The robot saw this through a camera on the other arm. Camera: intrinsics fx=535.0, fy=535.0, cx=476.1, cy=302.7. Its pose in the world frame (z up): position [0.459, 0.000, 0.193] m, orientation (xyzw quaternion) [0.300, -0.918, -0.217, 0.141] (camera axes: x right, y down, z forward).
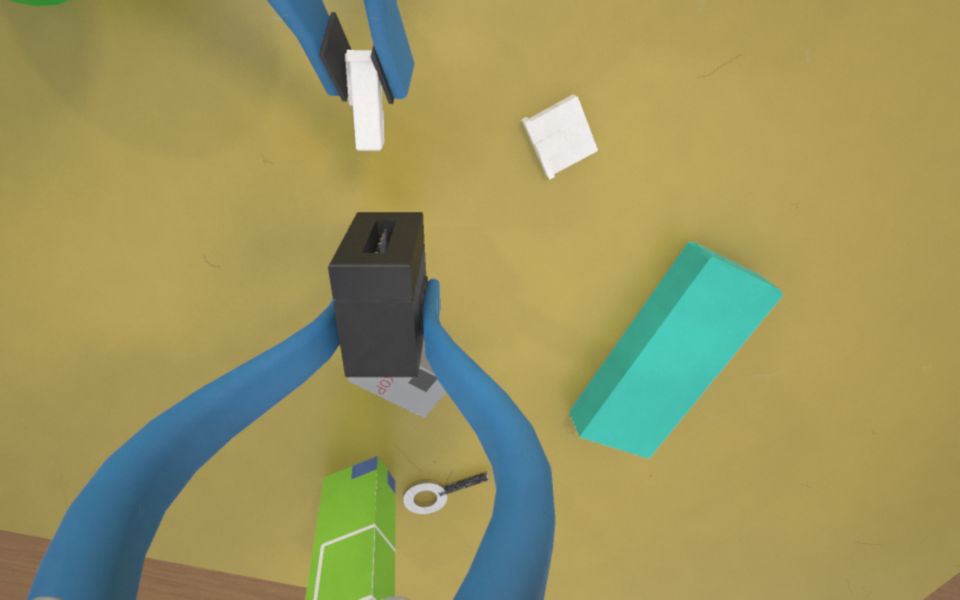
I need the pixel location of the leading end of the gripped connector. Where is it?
(371, 145)
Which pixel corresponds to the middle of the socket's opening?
(380, 235)
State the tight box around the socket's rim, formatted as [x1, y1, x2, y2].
[361, 220, 396, 253]
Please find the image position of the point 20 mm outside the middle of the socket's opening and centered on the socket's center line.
(372, 158)
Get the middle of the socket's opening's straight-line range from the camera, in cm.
14.2 cm
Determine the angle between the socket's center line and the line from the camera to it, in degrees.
67.1°
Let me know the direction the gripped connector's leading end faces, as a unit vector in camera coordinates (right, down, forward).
[0.00, 0.93, 0.37]
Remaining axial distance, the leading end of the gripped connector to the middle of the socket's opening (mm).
22.9 mm
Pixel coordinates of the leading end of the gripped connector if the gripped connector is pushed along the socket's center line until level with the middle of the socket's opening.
(380, 235)
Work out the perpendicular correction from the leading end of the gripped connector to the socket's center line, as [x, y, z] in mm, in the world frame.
[0.0, 0.0, 0.0]
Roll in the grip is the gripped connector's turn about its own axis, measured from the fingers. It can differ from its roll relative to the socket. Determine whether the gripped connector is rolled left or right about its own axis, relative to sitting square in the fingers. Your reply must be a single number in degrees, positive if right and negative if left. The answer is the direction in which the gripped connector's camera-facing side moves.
+17.3
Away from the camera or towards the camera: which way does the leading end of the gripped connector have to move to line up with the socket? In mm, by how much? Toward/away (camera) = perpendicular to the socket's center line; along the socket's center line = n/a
0.0 mm
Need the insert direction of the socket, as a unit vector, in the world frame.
[-0.62, 0.78, -0.02]
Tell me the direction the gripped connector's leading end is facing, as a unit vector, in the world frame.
[-0.60, 0.79, 0.13]
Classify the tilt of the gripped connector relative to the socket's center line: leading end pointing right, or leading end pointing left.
Left
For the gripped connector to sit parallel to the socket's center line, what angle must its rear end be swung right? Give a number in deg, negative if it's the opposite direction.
-2.0
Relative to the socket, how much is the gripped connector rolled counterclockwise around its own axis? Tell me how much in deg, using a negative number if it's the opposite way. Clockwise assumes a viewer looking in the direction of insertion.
+7.0
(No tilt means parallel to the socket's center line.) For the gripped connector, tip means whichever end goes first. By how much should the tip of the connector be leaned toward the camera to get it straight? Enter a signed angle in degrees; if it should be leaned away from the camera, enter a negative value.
-8.7°
